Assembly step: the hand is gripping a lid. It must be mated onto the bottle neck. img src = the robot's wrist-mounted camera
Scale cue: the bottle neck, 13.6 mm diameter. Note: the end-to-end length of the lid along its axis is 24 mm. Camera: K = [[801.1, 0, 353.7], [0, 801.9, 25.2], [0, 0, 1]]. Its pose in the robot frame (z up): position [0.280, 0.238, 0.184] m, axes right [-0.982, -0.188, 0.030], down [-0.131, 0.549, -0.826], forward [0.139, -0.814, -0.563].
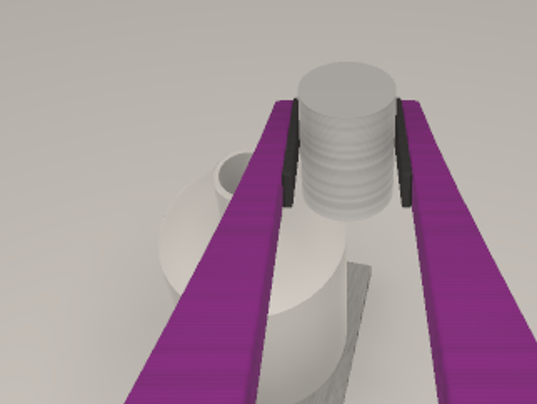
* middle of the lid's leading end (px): [347, 189]
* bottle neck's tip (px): [245, 173]
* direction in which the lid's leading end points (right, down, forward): [0.00, 0.87, 0.50]
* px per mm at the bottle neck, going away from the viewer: 3.9
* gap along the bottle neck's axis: 3 mm
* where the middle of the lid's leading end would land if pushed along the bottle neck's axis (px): [347, 199]
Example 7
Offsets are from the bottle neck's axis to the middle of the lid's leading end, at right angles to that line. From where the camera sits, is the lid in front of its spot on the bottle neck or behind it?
in front
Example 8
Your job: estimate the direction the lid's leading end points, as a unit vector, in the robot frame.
[-0.04, 0.07, -1.00]
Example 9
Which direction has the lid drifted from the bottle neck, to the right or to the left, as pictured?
It has drifted to the right.
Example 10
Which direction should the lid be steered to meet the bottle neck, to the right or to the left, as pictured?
It should be steered to the left.
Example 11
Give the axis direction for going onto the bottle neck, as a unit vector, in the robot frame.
[0.00, -0.13, -0.99]
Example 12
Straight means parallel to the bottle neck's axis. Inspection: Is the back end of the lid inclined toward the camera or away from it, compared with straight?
The back end is inclined 11° away from the camera.
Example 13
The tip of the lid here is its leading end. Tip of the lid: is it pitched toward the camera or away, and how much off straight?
Toward, 11°
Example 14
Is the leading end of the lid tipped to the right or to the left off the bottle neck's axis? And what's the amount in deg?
1° left
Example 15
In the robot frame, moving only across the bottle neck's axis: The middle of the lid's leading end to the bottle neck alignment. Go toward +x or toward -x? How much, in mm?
22 mm +x
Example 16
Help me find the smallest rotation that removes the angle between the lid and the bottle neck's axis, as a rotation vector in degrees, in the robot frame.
[-11, -2, 0]
